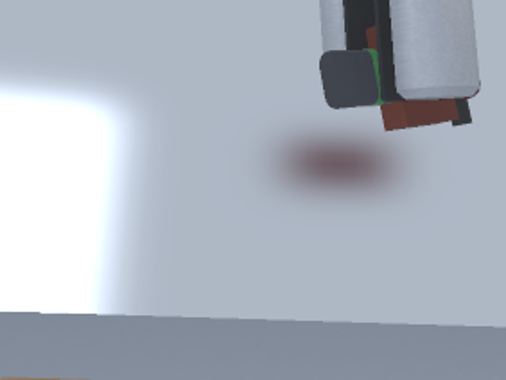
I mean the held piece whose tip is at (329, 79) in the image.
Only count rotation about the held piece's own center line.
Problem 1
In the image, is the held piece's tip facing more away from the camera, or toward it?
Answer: toward

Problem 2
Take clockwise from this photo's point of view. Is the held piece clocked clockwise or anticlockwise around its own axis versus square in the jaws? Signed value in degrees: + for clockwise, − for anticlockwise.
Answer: -7
